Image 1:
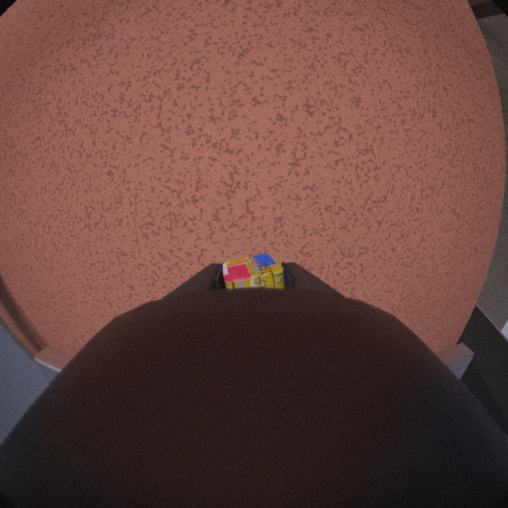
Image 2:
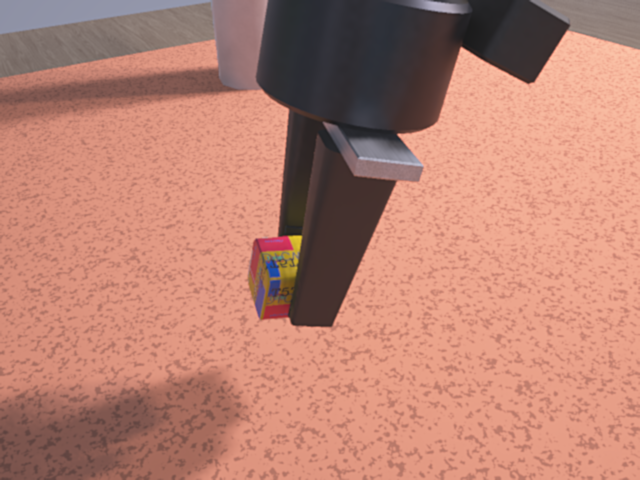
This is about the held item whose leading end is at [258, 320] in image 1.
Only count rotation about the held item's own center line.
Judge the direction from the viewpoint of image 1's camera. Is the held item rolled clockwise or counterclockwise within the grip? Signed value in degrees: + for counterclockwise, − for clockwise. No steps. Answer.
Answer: 10

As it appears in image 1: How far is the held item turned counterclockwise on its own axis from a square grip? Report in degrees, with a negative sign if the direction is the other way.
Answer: 10
